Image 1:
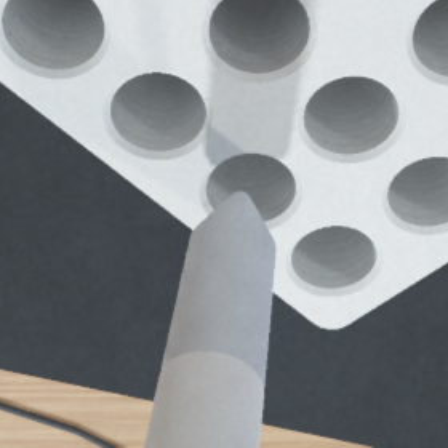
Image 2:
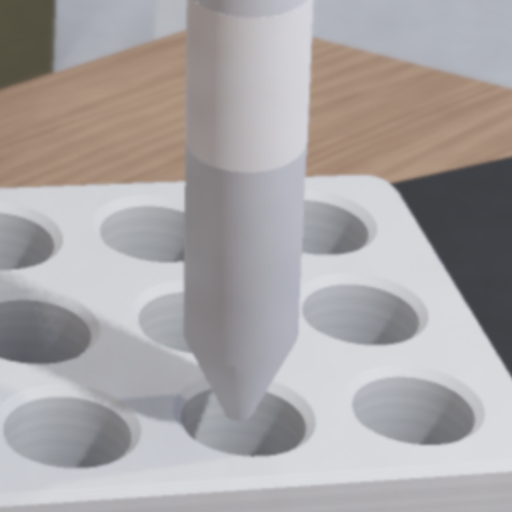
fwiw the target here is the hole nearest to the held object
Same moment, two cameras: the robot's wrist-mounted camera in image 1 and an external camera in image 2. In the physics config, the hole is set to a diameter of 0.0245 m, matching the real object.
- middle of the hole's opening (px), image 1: [251, 193]
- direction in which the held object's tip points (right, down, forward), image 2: [-0.01, 0.80, 0.60]
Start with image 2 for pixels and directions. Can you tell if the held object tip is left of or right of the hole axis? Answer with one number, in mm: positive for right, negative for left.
-1.2
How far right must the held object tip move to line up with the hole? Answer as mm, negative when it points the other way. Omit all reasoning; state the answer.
1.2
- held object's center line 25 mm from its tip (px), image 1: [230, 263]
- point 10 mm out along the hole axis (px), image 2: [250, 371]
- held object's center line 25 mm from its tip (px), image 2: [241, 306]
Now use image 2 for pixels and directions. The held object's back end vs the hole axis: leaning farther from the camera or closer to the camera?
closer
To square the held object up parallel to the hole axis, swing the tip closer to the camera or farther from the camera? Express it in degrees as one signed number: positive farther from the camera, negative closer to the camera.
-5
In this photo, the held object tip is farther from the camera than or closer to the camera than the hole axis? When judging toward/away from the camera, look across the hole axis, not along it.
closer
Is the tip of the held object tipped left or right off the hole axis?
right
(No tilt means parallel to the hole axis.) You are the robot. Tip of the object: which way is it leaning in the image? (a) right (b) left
a
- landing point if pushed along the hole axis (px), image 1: [239, 193]
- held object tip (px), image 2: [238, 411]
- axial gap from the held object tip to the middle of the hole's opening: 2.4 mm
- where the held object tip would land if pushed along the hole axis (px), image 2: [237, 421]
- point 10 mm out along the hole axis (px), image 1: [252, 218]
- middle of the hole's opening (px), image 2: [244, 414]
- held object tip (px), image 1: [240, 199]
